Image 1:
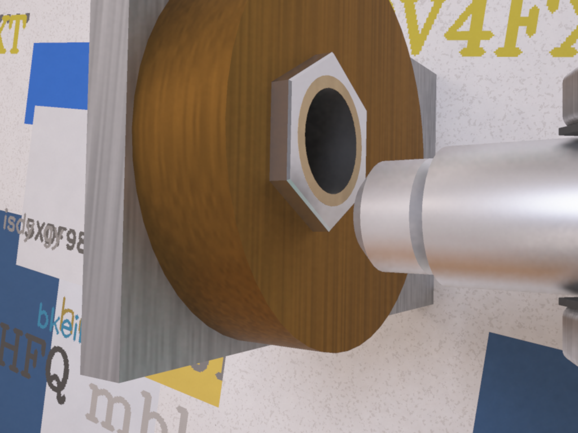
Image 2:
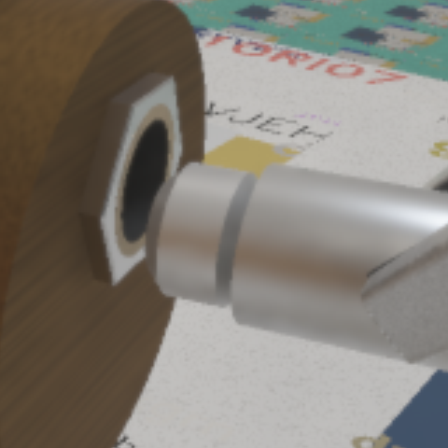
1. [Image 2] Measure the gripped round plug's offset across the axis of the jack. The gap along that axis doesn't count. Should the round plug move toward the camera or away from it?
away
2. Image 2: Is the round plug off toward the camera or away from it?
toward
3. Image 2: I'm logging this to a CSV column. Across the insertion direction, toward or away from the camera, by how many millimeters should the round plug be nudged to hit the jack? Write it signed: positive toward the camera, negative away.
-12.3
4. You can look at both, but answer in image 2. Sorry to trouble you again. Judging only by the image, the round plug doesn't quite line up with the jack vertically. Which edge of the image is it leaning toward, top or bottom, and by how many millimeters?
Bottom, 5.7 mm
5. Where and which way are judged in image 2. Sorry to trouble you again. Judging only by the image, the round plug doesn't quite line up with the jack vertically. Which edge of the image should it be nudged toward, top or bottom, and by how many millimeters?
Top, 5.7 mm
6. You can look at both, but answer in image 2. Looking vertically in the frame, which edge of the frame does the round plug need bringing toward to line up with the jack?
The top edge
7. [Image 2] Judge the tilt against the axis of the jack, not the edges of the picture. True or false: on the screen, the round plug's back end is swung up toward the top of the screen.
True
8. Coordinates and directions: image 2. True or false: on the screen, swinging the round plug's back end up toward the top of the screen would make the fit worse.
True
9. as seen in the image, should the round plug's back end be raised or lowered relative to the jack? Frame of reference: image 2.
it should be lowered.
